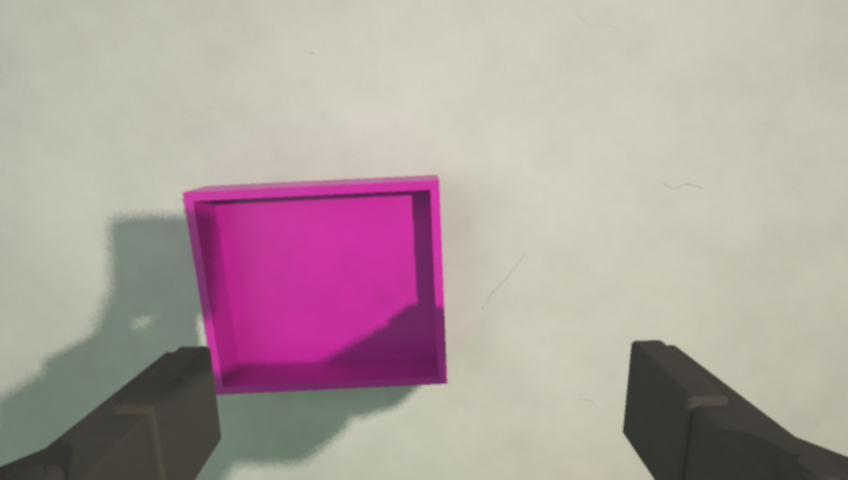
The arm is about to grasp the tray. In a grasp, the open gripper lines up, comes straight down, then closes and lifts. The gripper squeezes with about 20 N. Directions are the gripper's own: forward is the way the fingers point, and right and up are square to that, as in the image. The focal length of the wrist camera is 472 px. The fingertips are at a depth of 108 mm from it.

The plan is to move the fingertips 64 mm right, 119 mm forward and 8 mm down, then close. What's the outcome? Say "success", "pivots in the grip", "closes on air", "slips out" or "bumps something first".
bumps something first

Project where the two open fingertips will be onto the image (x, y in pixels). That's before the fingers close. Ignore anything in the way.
(456, 271) and (651, 269)

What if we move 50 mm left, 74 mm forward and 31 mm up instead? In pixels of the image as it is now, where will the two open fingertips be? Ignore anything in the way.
(155, 210) and (412, 207)

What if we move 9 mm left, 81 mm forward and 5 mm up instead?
(279, 271) and (518, 268)

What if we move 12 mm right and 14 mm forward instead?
(286, 363) and (649, 358)

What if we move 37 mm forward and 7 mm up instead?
(264, 306) and (576, 302)

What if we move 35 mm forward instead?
(265, 330) and (576, 326)

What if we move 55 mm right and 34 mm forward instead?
(446, 330) and (759, 325)
